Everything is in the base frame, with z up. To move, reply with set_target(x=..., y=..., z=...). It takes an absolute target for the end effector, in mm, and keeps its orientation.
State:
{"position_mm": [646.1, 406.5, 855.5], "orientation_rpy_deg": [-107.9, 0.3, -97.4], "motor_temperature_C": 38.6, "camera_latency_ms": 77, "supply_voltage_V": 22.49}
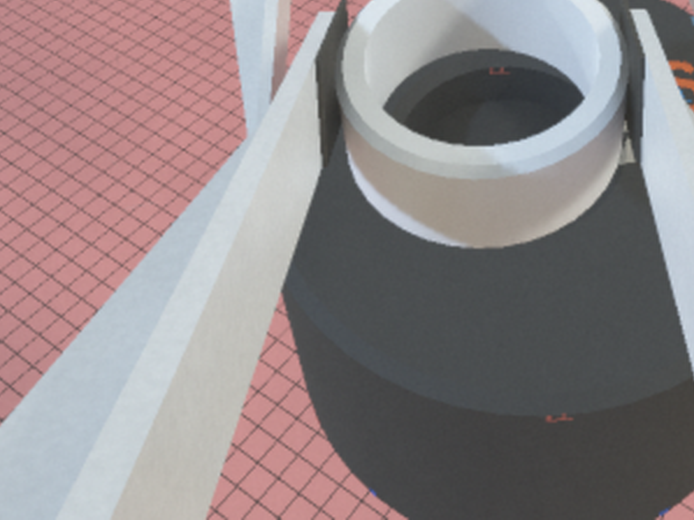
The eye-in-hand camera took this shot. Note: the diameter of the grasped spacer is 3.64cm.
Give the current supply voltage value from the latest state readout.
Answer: 22.49 V
